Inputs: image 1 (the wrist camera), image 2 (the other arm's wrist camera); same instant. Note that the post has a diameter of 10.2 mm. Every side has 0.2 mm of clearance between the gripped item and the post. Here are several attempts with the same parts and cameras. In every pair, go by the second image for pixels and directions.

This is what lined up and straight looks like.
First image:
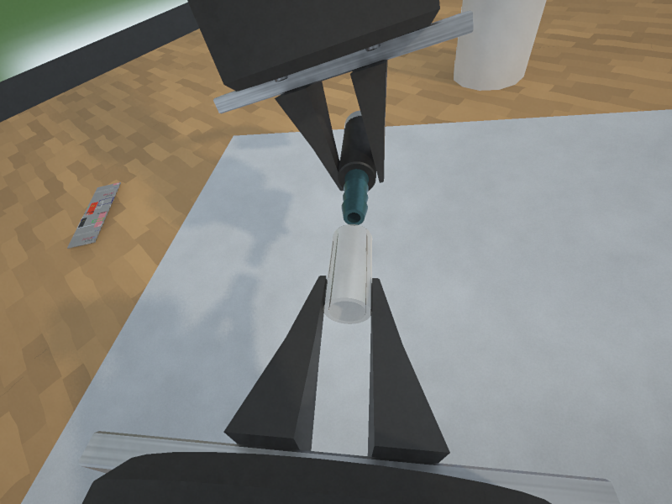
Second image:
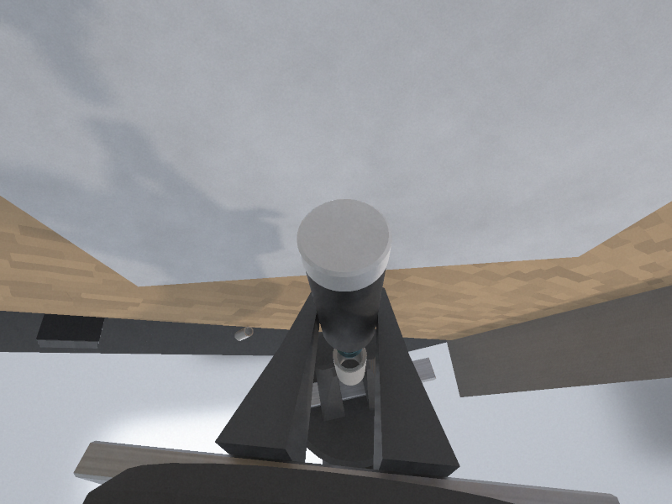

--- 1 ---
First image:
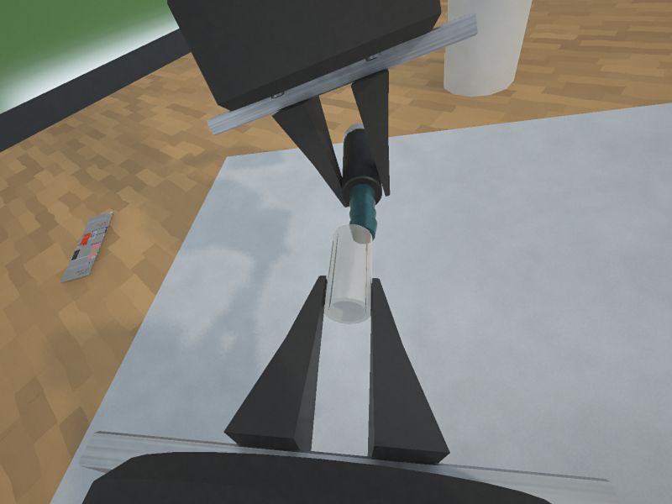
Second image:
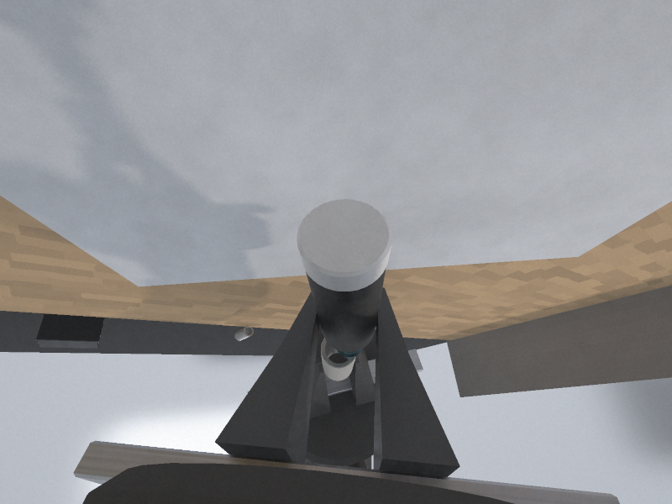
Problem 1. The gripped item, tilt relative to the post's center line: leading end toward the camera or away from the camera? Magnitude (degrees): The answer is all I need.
2 degrees toward
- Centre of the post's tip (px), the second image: [349, 347]
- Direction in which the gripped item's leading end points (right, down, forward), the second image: [0.01, -0.51, -0.86]

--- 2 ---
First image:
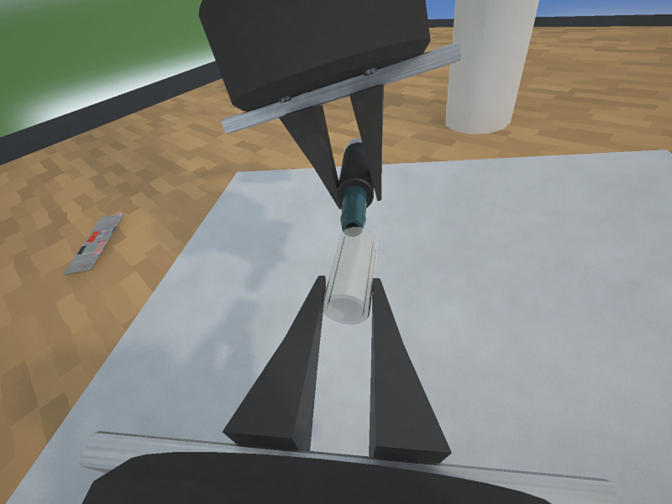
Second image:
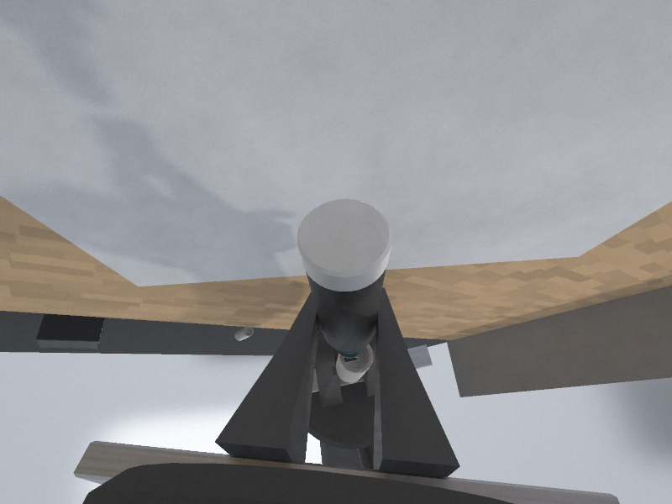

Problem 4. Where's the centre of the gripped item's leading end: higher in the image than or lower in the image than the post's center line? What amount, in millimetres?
0.4 mm lower

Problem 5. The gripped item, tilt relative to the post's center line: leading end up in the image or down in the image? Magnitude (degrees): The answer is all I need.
3 degrees down
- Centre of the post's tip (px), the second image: [349, 347]
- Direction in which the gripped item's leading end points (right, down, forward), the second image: [0.05, -0.49, -0.87]

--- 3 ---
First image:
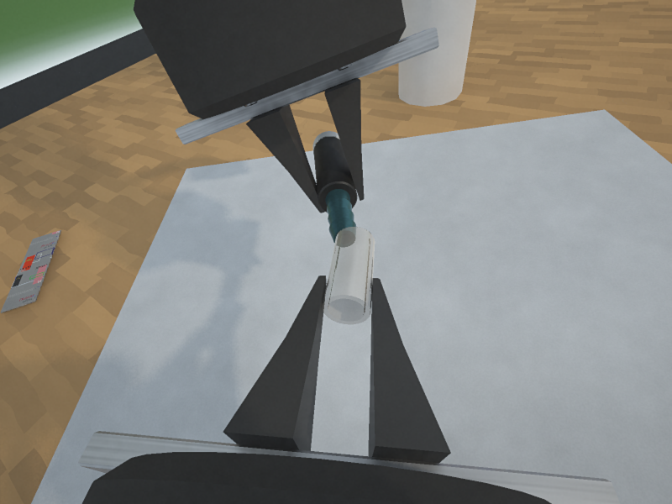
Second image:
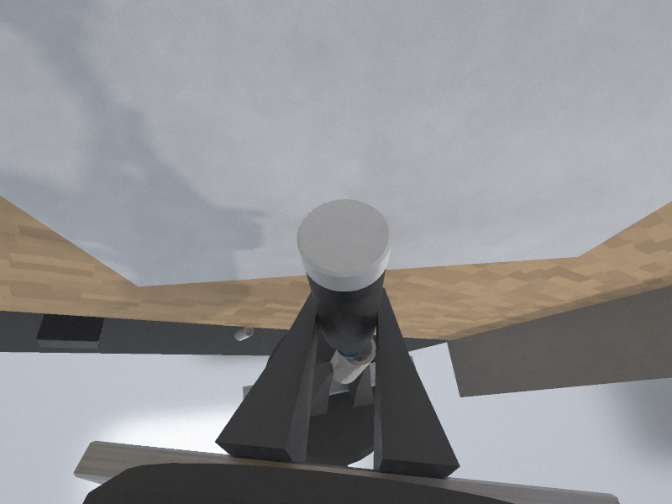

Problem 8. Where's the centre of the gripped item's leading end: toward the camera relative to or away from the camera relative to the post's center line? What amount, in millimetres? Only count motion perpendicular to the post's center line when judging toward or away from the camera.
0.8 mm away

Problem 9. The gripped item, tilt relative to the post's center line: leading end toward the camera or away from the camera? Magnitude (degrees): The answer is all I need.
3 degrees away
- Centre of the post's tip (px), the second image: [349, 347]
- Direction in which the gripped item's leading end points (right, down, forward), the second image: [0.16, -0.57, -0.81]

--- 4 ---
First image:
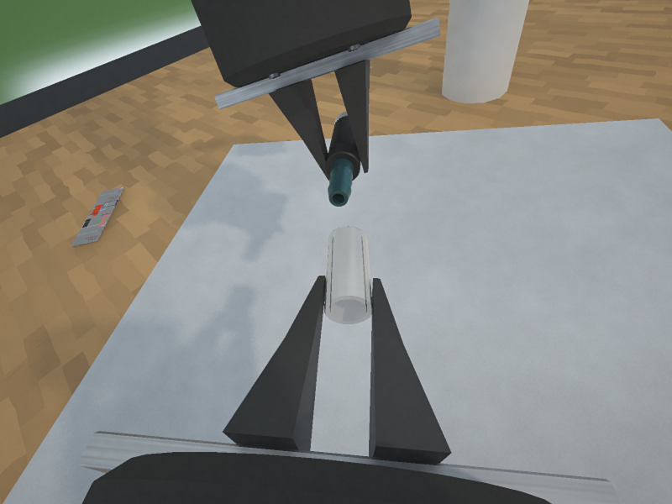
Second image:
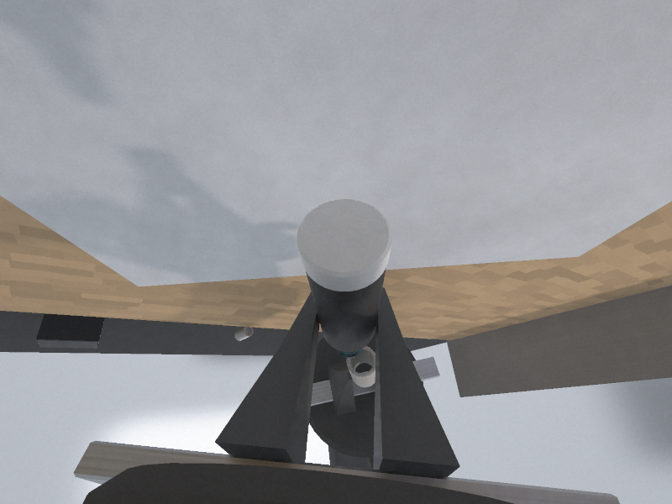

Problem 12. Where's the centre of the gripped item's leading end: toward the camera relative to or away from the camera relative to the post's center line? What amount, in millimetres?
1.2 mm away

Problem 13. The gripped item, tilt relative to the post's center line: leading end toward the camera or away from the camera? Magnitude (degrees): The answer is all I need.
1 degree toward
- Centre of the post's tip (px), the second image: [349, 347]
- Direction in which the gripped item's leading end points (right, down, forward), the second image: [-0.12, -0.52, -0.85]

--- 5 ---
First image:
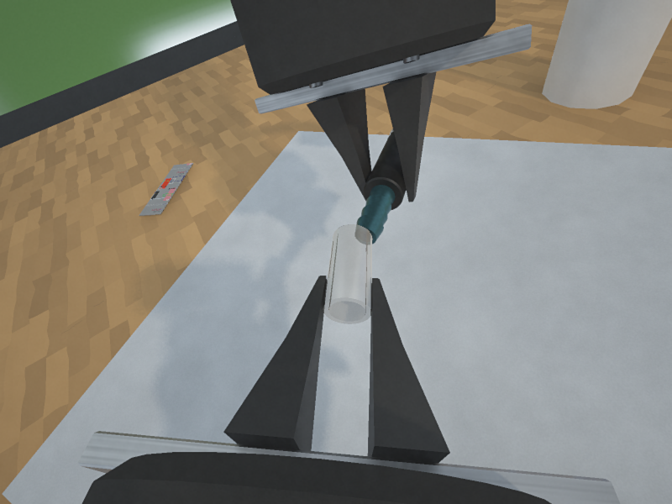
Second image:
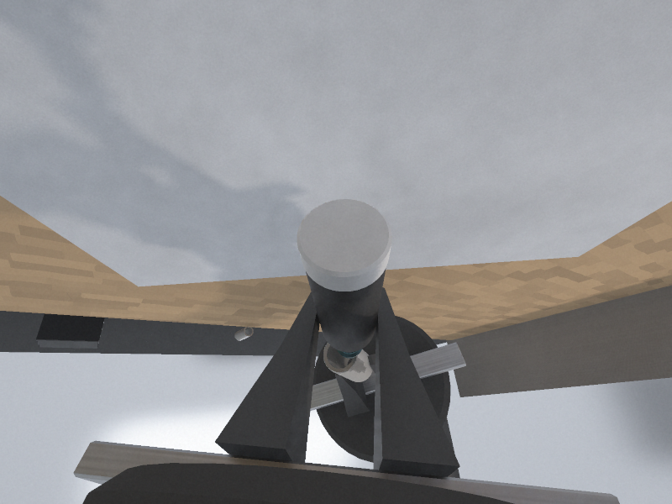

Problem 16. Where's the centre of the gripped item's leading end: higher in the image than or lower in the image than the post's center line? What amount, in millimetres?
1.6 mm lower

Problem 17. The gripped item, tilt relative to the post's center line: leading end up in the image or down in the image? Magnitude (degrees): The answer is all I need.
3 degrees down
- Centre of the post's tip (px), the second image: [349, 347]
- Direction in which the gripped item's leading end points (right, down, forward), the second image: [-0.30, -0.46, -0.84]
